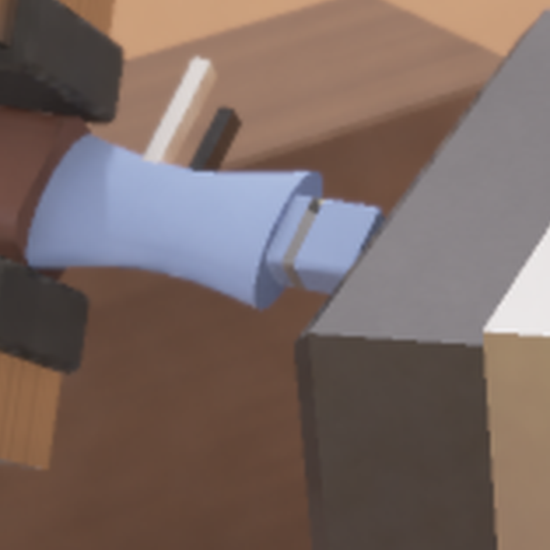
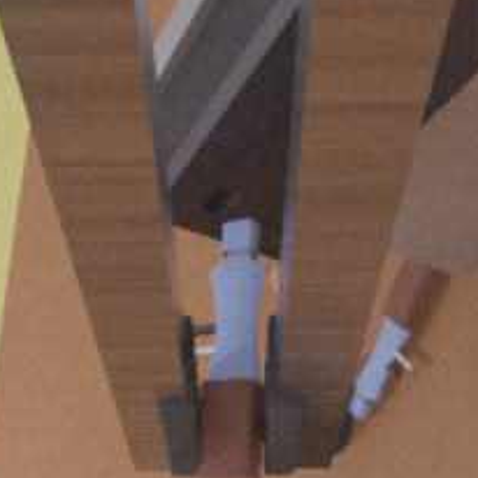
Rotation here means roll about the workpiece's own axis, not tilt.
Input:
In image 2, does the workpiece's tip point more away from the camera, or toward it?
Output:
away
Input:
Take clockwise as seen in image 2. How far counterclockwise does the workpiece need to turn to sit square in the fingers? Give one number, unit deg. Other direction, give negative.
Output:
-27.3
